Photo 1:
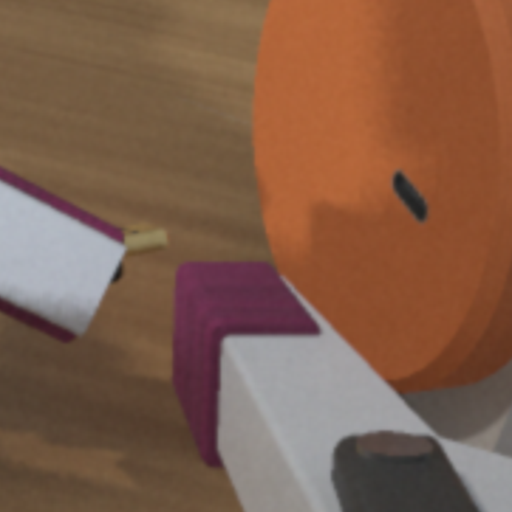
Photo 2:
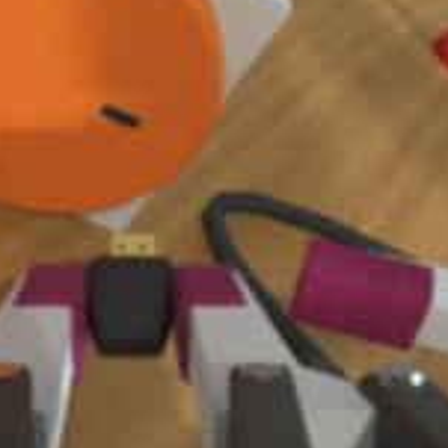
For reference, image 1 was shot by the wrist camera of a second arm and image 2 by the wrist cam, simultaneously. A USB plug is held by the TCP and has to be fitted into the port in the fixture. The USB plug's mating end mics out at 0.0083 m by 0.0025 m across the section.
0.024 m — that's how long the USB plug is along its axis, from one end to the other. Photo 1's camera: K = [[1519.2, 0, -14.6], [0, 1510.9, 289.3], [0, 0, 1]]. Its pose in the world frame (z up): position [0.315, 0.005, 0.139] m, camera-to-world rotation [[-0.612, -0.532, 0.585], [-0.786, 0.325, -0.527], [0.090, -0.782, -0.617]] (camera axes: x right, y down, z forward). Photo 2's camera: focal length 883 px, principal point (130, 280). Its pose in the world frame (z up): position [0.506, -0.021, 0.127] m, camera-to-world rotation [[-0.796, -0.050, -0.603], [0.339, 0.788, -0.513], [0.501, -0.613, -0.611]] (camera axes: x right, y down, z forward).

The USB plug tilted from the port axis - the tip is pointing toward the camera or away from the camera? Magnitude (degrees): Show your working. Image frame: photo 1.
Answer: Tip at (156, 235)
10 mm back along its center line: (77, 251)
If it were straight, that would be at (76, 242)
The difference has a component of 0.5 px away from the camera
At about 2.7 px/mm, that's 0.5 / 2.7 = 0.2 mm
Its tail end leans asin(0.2 / 10) = 1° that way, so its tip points toward the camera
So: 1° toward
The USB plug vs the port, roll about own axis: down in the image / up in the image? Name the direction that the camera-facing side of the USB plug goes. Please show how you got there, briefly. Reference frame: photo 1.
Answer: Across its tip, its midline runs from (154, 225) to (157, 245)
Matched to the port, that would run from (157, 227) to (155, 243)
So it's rolled about 30° up in the image
So: Up
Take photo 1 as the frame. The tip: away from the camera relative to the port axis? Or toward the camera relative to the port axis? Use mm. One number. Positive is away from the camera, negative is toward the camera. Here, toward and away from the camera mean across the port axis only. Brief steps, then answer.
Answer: Photo 1: tip at (156, 235), port at (410, 196)
Photo 2: tip at (130, 237), port at (120, 116)
Let g be the gap along the axis, d the offset away from photo 1's camera, and s the offset downward in photo 1
s ≈ 2.2 mm
In photo 1 it looks 29.2 mm out along the axis: 0.86 g + 0.51 d = 29.2
In photo 2 it looks 2.1 mm across the axis (right is positive): -0.99 d + 0.15 s = 2.1
Solving: g = 35.0 mm, d = -1.8 mm
So: -1.8
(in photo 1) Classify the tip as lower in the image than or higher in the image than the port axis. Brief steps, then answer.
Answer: Tip at (156, 235), port at (410, 196)
Gap along the axis ≈ 34.9 mm
Pushed straight in, it lands at (418, 212)
Its miss has a component of 17.2 px down in the image
Scale that way ≈ 7.97 px/mm
Offset = 17.2 / 7.97 = 2.2 mm
So: Lower
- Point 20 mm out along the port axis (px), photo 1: (263, 208)
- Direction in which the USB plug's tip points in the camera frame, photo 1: [0.95, -0.20, 0.23]
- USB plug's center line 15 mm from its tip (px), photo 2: (130, 303)
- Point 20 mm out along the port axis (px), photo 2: (120, 177)
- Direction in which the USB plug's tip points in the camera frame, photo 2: [0.00, -0.78, 0.63]
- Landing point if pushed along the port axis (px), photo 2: (130, 124)
